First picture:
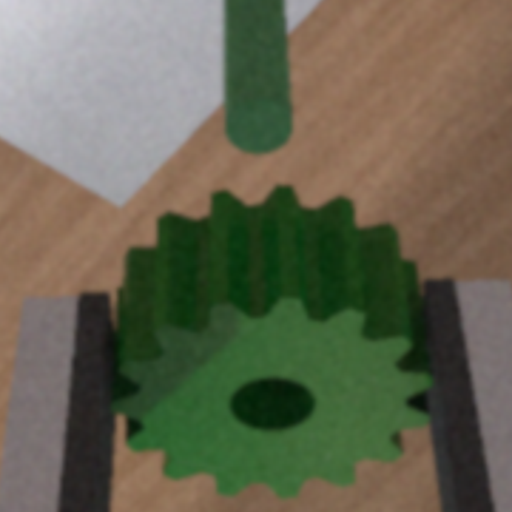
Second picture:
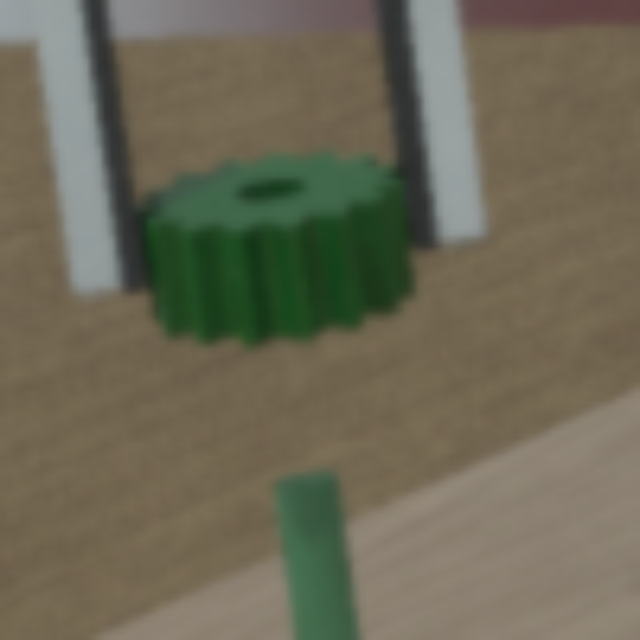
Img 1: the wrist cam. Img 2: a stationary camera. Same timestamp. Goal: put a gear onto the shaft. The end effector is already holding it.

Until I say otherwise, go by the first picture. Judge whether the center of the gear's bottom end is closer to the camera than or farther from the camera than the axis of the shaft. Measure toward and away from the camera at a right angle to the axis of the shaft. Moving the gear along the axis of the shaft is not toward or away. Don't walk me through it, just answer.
farther
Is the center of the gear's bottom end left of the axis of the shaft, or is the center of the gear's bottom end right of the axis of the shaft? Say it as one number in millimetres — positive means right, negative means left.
0.3
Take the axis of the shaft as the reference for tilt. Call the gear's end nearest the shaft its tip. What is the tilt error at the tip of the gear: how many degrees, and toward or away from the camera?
6.8° toward the camera
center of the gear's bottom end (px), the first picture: (268, 289)
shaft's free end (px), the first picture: (258, 127)
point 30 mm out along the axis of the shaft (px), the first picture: (268, 383)
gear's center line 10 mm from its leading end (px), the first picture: (272, 394)
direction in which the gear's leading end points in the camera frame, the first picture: [-0.02, -0.61, 0.80]
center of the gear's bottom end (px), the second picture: (285, 304)
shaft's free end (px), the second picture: (305, 479)
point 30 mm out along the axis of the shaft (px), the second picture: (262, 161)
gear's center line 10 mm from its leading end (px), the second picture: (272, 199)
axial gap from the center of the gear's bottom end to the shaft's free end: 17.2 mm
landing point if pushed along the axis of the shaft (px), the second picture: (310, 486)
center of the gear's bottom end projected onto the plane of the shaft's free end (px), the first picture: (262, 154)
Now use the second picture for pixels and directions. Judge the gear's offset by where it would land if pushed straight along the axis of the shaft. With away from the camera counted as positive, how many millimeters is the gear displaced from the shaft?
-3.0 mm
